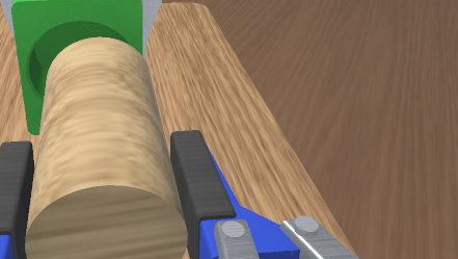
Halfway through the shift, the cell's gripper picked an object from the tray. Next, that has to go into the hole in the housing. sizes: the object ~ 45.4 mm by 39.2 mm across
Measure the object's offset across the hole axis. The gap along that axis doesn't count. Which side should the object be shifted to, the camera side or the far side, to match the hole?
The camera side, 4.0 mm.
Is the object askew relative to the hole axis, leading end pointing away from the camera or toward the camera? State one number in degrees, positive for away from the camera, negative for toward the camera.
0
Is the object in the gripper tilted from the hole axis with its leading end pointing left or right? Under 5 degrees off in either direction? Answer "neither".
neither
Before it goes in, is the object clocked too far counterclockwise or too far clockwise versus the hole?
counterclockwise
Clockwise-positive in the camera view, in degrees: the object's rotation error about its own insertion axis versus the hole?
-7°
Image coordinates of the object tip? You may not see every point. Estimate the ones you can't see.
[99, 83]
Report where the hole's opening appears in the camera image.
[81, 70]
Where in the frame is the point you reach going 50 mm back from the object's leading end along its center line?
[104, 182]
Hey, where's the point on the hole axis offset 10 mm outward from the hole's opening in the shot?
[81, 85]
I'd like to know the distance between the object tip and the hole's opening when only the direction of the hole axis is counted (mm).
2.8 mm
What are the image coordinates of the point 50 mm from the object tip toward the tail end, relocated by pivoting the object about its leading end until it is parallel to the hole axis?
[104, 182]
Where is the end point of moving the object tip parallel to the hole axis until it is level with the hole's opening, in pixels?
[98, 79]
